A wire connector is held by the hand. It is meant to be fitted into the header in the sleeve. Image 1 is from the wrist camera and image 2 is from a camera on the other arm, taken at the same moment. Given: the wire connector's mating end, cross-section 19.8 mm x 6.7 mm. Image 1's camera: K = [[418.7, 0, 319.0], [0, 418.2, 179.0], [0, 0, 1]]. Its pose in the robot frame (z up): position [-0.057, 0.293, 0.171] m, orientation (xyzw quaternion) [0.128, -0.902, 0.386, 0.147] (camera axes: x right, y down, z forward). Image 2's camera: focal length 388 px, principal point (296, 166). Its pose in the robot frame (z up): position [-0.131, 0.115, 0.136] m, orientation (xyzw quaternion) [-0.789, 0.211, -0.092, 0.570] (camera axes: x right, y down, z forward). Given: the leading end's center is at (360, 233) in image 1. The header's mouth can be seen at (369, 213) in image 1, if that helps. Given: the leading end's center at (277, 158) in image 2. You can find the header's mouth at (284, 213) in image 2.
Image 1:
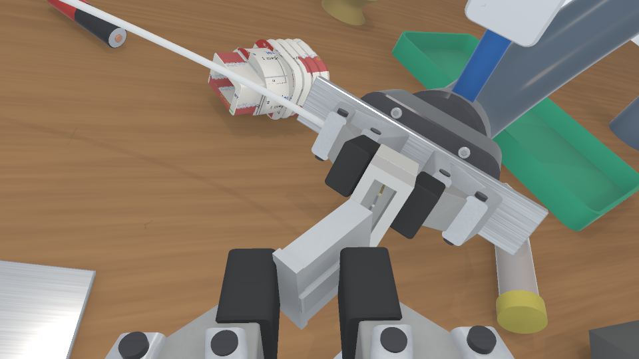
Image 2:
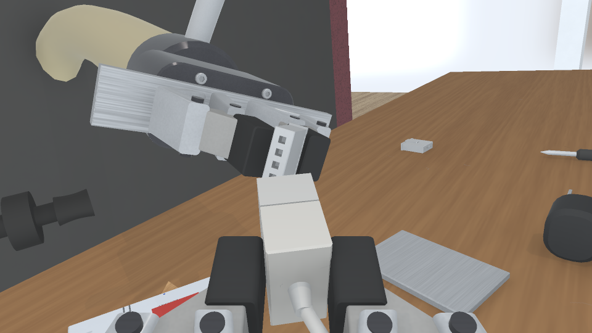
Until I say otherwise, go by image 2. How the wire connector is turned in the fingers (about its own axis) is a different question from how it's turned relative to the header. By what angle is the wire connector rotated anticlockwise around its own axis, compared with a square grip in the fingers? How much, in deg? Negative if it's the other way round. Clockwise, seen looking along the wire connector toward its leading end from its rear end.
+2
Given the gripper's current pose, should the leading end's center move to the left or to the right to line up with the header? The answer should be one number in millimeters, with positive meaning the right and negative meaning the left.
-1.0
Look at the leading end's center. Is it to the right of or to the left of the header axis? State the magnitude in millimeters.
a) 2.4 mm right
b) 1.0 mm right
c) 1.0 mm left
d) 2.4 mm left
b
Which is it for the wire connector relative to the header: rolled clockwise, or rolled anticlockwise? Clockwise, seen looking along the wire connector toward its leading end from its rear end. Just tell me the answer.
anticlockwise
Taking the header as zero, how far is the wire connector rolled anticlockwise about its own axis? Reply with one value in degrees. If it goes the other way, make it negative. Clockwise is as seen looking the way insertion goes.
+15
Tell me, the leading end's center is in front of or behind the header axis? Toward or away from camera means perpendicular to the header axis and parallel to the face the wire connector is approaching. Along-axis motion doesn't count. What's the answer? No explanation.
in front
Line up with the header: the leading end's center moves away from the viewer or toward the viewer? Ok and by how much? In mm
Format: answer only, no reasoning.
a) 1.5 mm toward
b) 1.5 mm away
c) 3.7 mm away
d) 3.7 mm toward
c
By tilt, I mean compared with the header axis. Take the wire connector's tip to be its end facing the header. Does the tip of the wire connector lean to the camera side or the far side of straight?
It leans to the camera side, by 32°.
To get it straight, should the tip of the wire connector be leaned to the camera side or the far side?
Lean it 32° to the far side.
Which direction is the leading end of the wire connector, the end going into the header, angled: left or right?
left
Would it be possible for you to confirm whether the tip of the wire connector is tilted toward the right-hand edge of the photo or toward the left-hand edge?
It is tilted toward the left-hand edge.
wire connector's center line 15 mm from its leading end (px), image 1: (317, 269)
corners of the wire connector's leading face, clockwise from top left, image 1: (351, 197), (373, 211), (368, 265), (348, 251)
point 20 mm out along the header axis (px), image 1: (356, 243)
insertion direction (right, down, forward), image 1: [0.27, -0.30, 0.91]
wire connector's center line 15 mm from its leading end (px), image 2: (287, 154)
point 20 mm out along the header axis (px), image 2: (276, 171)
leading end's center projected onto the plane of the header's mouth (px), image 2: (286, 203)
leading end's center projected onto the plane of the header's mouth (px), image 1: (373, 202)
